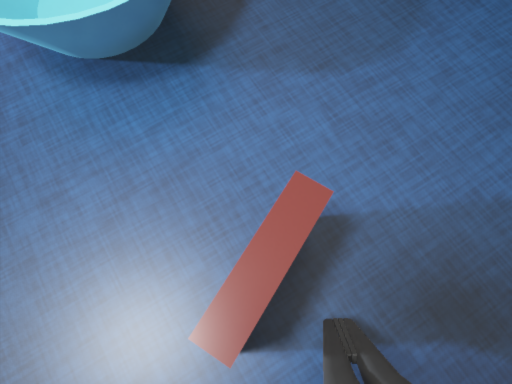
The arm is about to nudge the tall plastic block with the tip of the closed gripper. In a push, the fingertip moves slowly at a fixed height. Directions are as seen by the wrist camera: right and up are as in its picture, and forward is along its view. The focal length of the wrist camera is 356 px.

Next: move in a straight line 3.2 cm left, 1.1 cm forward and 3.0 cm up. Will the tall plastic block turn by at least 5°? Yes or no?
Yes
